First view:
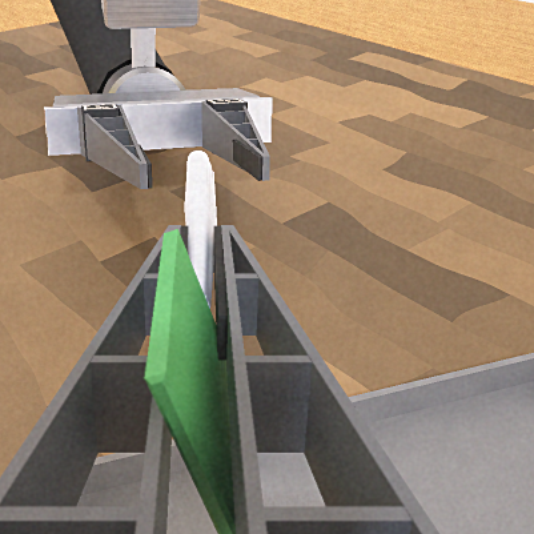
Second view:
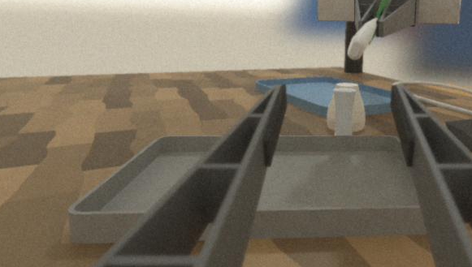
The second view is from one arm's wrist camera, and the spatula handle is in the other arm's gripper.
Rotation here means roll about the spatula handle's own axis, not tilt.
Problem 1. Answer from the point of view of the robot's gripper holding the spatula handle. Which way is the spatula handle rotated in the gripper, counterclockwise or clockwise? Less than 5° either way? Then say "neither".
Counterclockwise

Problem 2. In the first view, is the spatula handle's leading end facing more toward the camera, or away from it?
Away

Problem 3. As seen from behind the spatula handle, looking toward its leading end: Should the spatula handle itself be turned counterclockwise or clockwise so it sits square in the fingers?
Clockwise
